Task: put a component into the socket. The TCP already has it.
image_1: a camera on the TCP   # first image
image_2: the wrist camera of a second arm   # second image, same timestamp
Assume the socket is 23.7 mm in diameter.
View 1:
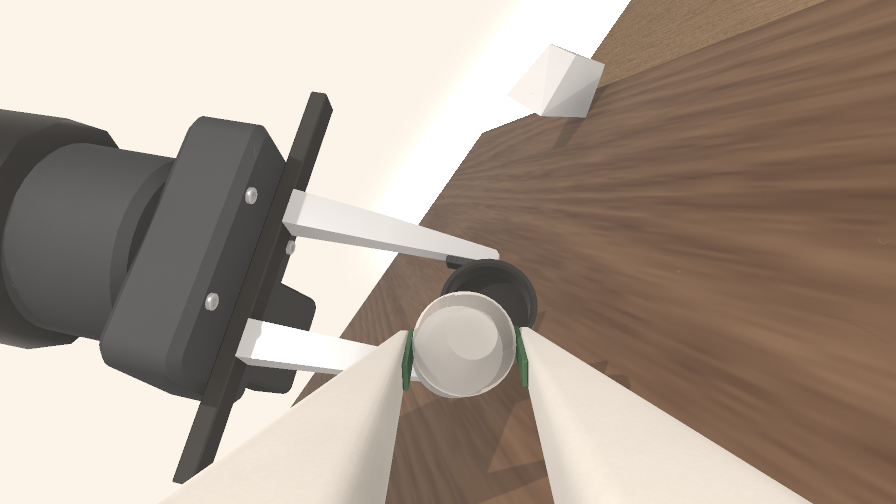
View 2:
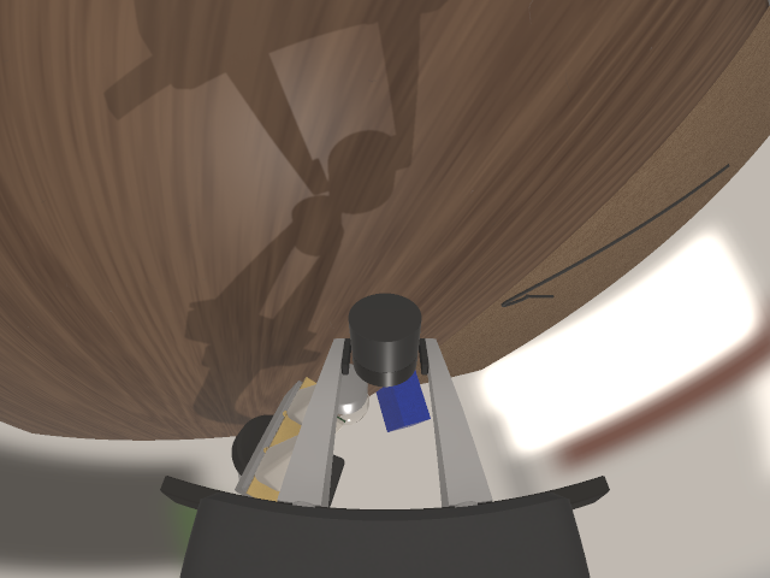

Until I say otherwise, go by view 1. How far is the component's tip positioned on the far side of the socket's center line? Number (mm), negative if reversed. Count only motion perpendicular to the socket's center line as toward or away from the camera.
-17.0
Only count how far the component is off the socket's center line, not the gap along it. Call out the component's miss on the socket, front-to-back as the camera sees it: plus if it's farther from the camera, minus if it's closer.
-17.0 mm
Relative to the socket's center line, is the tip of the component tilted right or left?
left
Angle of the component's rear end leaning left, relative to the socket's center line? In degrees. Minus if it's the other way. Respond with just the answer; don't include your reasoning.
-8
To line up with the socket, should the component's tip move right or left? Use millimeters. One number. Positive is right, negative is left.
9.4
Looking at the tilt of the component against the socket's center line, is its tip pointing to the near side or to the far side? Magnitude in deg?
far side, 6°
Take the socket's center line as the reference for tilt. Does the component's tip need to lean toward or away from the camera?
It needs to lean toward the camera.
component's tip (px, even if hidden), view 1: [453, 355]
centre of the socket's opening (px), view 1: [488, 304]
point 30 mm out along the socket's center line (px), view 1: [491, 266]
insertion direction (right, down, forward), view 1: [0.03, 0.37, 0.93]
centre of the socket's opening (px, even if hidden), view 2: [385, 361]
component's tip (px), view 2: [343, 382]
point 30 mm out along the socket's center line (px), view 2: [385, 398]
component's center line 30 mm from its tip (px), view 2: [346, 408]
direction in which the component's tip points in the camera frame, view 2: [0.07, -0.70, -0.72]
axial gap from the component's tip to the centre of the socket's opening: 8.8 mm
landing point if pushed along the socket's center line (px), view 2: [341, 370]
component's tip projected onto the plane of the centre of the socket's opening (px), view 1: [454, 363]
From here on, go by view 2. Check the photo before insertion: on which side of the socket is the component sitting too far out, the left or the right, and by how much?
The left, 19.1 mm
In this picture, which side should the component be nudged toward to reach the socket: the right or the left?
It should be nudged toward the right.
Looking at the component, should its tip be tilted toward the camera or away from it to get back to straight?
away
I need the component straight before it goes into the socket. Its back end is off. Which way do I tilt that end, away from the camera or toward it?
Toward the camera.
